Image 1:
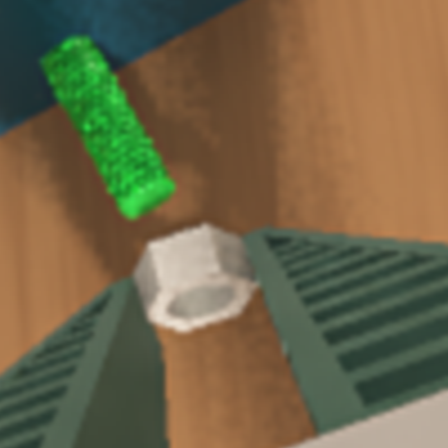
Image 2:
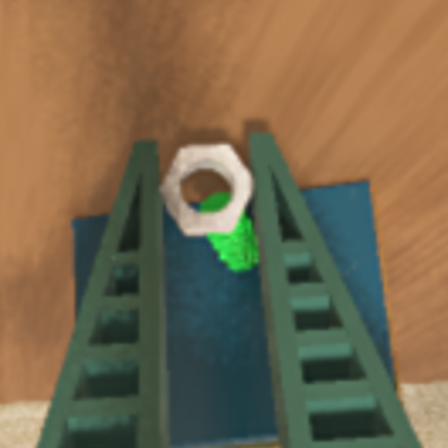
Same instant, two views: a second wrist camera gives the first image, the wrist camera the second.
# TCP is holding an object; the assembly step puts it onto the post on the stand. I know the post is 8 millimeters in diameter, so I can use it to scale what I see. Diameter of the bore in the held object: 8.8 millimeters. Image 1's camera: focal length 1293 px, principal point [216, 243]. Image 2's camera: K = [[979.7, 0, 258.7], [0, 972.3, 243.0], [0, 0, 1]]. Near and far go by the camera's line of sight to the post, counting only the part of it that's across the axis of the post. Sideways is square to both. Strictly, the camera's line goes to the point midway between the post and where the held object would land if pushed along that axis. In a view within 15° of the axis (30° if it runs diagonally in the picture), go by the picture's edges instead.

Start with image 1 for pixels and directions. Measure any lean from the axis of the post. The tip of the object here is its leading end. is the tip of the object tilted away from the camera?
yes

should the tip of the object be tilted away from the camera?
no

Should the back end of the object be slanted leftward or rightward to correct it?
It should be slanted rightward.

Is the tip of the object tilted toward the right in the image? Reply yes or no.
yes
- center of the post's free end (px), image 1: [149, 200]
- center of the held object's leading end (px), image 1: [188, 255]
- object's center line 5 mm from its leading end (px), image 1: [197, 289]
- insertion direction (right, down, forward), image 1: [-0.47, -0.82, 0.32]
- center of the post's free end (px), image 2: [220, 212]
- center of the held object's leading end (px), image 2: [205, 194]
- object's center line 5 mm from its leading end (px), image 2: [207, 188]
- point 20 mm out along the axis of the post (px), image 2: [198, 171]
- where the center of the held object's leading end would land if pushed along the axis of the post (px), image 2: [215, 212]
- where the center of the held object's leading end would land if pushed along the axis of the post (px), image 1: [156, 197]

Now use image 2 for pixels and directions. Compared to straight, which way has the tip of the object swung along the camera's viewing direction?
Away from the camera
